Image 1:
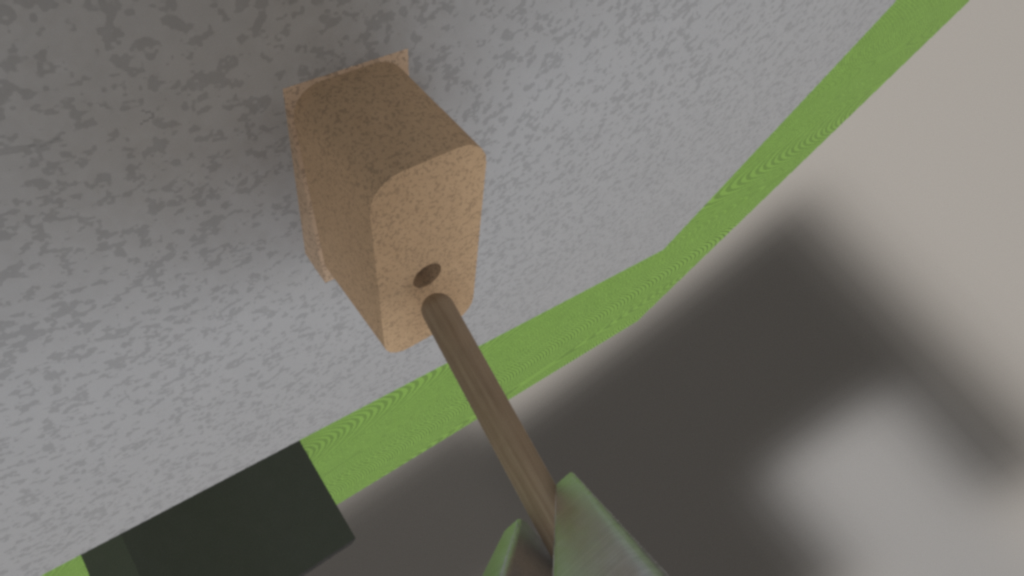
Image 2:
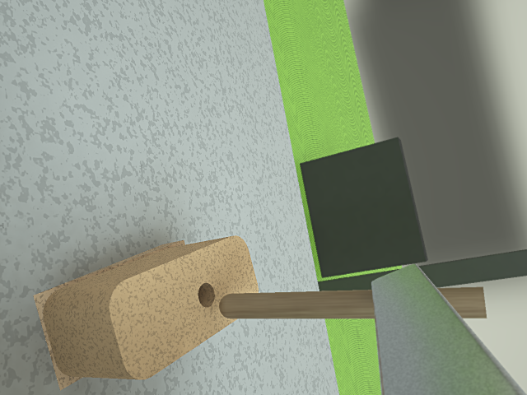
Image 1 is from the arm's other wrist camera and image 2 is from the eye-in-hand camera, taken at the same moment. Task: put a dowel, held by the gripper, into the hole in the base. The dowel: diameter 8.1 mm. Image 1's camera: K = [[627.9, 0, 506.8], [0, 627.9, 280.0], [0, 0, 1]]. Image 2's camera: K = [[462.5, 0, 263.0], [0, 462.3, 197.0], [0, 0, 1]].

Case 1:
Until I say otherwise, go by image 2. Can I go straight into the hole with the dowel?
Not yet. Tilt the dowel's tail end 3° up in the image and 11° toward the camera, pivoting on its leading end. Shift the dowel 4.1 mm up in the image and 1.1 mm away from the camera. Then slide it straight in.
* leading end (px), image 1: (430, 296)
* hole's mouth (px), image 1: (427, 275)
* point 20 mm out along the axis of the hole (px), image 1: (473, 331)
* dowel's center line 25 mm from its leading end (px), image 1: (479, 385)
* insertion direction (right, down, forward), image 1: [-0.60, -0.67, 0.43]
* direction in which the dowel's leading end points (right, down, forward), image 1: [-0.49, -0.81, 0.34]
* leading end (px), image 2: (220, 306)
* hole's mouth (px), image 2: (206, 295)
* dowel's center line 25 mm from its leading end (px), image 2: (291, 305)
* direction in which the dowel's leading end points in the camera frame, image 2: [-0.91, 0.11, 0.41]
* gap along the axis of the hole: 7.1 mm
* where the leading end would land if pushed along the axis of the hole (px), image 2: (205, 307)
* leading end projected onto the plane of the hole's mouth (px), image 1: (414, 276)
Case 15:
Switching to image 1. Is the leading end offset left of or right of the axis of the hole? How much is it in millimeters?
2.5 mm left
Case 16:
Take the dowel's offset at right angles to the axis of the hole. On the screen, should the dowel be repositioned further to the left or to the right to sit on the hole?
It should be repositioned further to the right.
